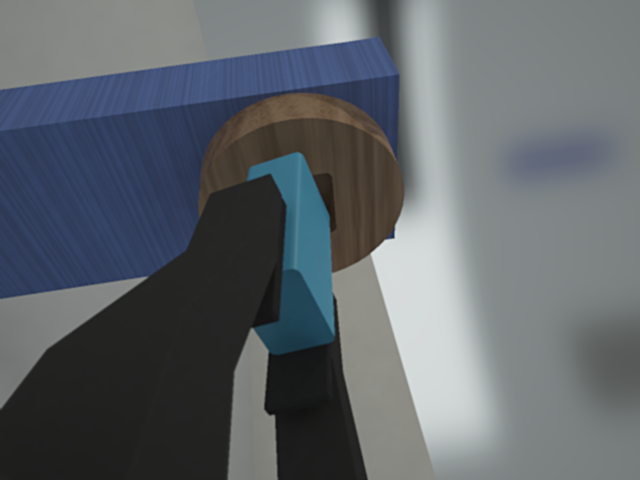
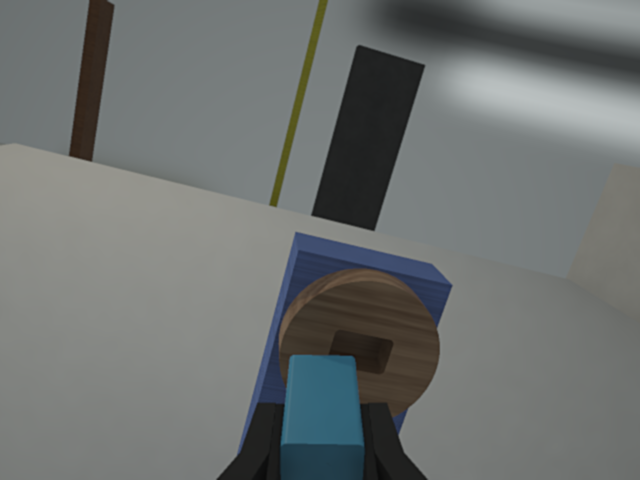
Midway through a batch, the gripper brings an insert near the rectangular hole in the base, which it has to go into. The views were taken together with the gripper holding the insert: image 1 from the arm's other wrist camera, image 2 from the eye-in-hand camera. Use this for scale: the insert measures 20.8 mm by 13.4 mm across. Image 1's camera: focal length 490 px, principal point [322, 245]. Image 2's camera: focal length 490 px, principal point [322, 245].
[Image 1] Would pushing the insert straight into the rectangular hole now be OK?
No. Tilt the insert's tail end 6° to the right and 4° further from the camera, pivoting on its leading end. Turn it 14° clockwise, as seen from its tail end. Shift the insert 0.0044 m to the right and 0.0136 m further from the camera. Then push it straight in.
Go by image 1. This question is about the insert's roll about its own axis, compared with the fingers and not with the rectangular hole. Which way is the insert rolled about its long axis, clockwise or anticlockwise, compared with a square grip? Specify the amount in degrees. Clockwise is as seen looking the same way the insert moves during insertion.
Clockwise, 1°
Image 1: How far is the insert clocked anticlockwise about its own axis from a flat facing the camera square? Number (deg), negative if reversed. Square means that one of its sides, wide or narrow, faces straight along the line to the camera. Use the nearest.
+24
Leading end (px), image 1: [290, 195]
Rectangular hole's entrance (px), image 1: [309, 207]
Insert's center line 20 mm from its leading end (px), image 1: [287, 250]
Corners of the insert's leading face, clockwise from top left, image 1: [246, 168], [301, 150], [331, 220], [281, 234]
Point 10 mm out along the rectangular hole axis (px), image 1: [313, 231]
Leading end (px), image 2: [322, 373]
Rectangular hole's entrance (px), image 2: [360, 352]
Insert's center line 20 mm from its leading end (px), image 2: [322, 416]
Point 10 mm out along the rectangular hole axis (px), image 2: [365, 367]
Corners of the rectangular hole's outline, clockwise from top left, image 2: [336, 328], [394, 340], [383, 375], [325, 364]
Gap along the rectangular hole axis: 0.0107 m
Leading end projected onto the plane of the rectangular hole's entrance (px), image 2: [319, 356]
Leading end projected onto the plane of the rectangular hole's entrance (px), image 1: [286, 169]
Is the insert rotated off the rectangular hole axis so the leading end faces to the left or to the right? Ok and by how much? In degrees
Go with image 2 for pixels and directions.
Right, 6°
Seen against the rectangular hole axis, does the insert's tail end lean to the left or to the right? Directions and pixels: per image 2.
Left
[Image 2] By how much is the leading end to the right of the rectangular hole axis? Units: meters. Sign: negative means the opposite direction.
-0.0140
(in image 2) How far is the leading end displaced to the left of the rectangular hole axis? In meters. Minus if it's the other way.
+0.0140
